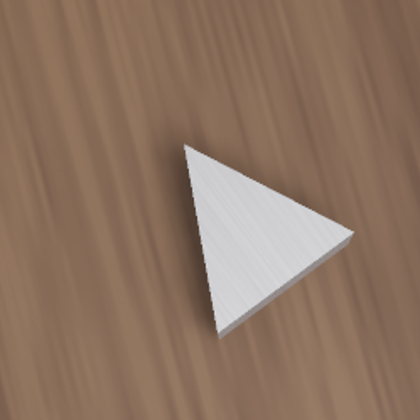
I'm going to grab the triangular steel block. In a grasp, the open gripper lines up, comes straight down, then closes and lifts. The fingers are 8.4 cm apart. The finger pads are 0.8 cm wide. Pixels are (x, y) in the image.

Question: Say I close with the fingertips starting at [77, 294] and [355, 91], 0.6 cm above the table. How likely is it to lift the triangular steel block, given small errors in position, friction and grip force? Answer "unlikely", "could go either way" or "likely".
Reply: could go either way
